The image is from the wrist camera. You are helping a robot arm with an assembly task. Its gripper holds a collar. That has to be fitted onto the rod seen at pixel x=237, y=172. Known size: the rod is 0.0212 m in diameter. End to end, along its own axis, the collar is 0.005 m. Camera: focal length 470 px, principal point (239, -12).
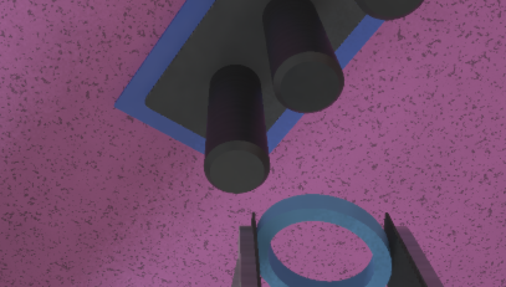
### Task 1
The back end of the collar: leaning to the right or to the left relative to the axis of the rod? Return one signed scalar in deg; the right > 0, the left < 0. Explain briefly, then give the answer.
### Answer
Leading end at (320, 244)
10 mm back along its center line: (319, 280)
If it were straight, that would be at (328, 281)
The difference has a component of 8.4 px to the left
At about 4.23 px/mm, that's 8.4 / 4.23 = 2.0 mm
Its back end leans asin(2.0 / 10) = 12° that way, so its leading end points to the right
So: -12

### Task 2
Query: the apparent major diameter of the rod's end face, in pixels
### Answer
55

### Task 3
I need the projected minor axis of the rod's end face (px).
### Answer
43

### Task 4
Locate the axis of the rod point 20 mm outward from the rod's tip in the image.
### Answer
(238, 225)

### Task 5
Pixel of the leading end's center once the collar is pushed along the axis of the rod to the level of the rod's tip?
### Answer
(304, 166)
